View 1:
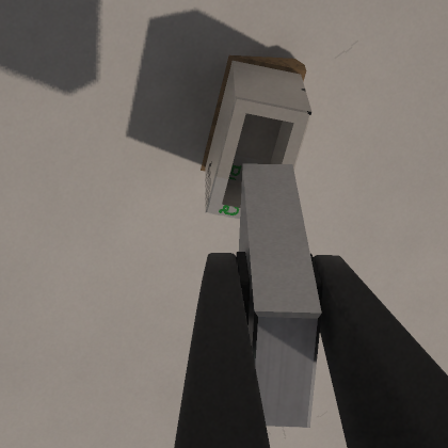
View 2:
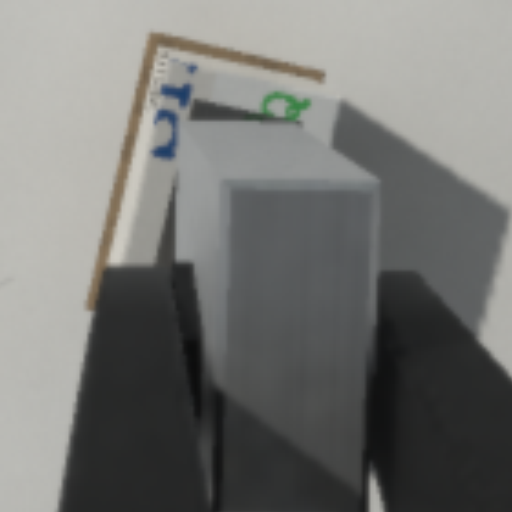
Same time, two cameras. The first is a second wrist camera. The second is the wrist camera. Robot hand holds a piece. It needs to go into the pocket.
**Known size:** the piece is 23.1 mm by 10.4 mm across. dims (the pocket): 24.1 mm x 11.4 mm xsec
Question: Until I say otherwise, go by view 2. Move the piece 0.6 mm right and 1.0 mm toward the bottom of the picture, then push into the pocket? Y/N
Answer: No. Roll the piece 12° clockwise, as seen from its back end. Then make that move, and guide it straight in.
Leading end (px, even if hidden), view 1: [264, 211]
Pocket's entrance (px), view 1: [256, 164]
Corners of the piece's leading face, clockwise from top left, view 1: [245, 165], [289, 165], [282, 255], [241, 254]
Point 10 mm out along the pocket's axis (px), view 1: [259, 182]
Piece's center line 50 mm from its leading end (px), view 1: [280, 348]
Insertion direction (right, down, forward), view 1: [0.09, -0.47, 0.88]
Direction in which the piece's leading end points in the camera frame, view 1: [0.09, -0.48, 0.87]
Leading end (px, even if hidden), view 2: [231, 245]
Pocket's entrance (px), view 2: [220, 224]
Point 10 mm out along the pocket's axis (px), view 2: [227, 237]
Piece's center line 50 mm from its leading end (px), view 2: [285, 337]
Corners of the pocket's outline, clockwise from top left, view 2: [193, 98], [303, 122], [247, 348], [140, 324]
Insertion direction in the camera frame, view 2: [0.09, -0.13, 0.99]
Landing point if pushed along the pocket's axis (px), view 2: [215, 214]
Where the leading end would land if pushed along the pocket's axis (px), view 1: [259, 168]
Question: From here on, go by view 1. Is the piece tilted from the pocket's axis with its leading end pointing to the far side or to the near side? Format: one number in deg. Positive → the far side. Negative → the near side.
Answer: -1
